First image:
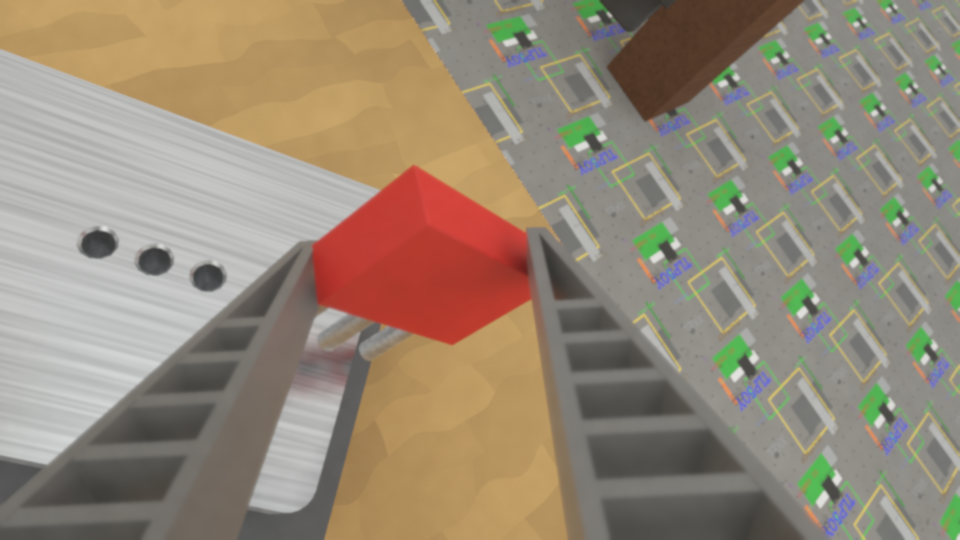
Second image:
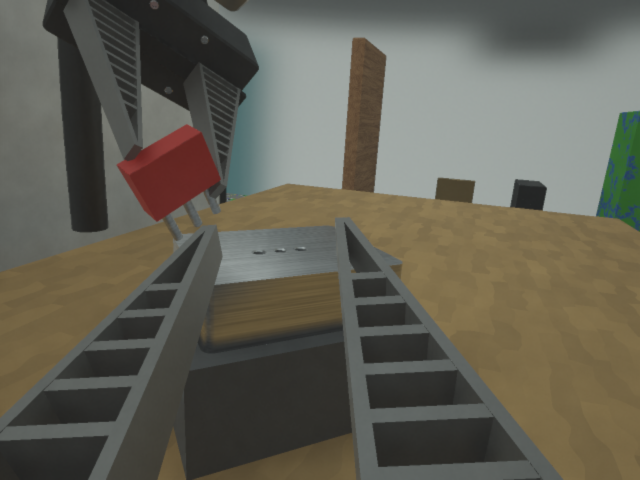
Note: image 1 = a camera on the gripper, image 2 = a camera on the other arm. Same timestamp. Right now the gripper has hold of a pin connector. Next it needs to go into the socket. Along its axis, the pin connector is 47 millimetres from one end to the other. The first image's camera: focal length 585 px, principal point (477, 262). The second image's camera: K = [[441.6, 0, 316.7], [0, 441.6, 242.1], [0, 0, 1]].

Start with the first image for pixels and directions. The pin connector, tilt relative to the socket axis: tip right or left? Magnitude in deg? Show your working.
Tip at (325, 341)
30 mm back along its center line: (423, 275)
If it were straight, that would be at (354, 297)
The difference has a component of 75.3 px right
At about 5.24 px/mm, that's 75.3 / 5.24 = 14.4 mm
Its top leans asin(14.4 / 30) = 29° that way, so its tip points left
So: 29° left
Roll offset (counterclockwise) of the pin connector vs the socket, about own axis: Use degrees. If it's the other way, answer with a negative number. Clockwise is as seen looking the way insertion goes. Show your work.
Across its tip, its midline runs from (324, 332) to (326, 350)
Matched to the socket, that would run from (327, 333) to (324, 349)
So it's rolled about 16° counterclockwise
So: 16
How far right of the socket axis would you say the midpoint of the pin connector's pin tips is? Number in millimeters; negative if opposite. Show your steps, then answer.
Tip at (325, 341), socket at (154, 259)
Gap along the axis ≈ 14.2 mm
Pushed straight in, it lands at (315, 356)
Its miss has a component of 172.7 px right
Scale that way ≈ 4.58 px/mm
Offset = 172.7 / 4.58 = 37.7 mm
So: 37.7
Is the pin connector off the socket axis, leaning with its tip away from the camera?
no
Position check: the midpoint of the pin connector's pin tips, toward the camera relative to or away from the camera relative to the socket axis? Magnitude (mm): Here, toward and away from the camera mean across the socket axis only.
20.5 mm toward
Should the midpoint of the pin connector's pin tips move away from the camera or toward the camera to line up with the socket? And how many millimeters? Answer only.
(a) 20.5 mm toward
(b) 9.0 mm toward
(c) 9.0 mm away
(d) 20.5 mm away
d
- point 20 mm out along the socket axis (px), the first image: (146, 221)
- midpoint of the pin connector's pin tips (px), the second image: (198, 224)
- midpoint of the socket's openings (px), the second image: (280, 250)
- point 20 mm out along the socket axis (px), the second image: (281, 214)
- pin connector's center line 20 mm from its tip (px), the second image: (183, 194)
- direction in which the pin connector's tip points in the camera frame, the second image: [0.17, 0.68, 0.71]
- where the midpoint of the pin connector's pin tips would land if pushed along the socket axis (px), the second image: (198, 250)
